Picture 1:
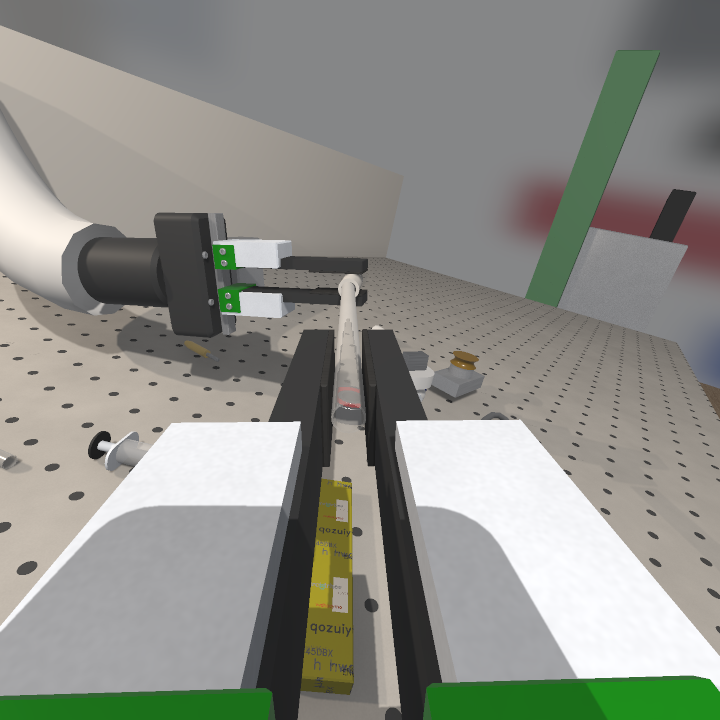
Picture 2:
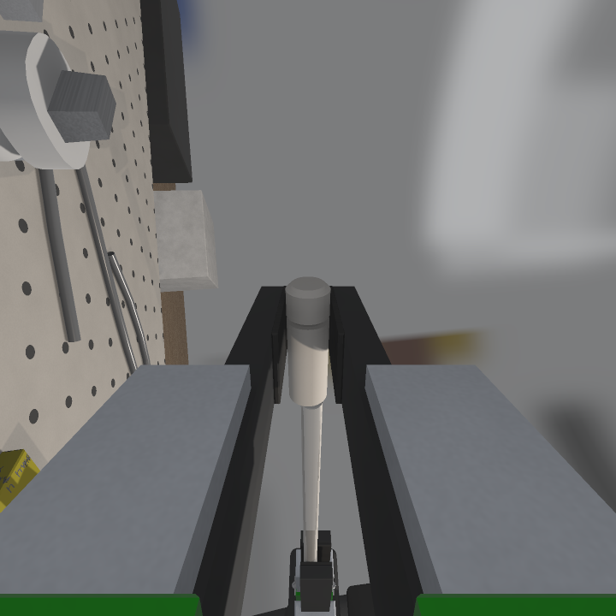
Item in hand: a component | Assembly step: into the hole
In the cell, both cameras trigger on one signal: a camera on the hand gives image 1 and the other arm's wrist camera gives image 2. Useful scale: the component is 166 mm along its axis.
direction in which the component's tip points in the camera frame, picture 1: [-0.03, -0.35, 0.93]
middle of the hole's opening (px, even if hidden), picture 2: [307, 392]
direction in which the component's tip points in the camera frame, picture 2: [0.00, -0.83, -0.56]
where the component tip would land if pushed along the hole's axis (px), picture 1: [348, 287]
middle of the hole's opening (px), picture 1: [348, 289]
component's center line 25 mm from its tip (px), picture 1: [348, 296]
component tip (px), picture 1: [348, 288]
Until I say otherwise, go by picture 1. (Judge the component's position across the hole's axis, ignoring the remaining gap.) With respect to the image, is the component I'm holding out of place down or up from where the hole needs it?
up
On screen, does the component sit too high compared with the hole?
Yes
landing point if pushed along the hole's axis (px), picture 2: [311, 392]
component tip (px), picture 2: [311, 400]
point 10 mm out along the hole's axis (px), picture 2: [307, 412]
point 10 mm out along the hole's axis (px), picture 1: [347, 292]
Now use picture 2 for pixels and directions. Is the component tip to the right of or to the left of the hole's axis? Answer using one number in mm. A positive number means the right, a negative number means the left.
1
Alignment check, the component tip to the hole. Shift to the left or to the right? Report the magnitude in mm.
left, 1 mm
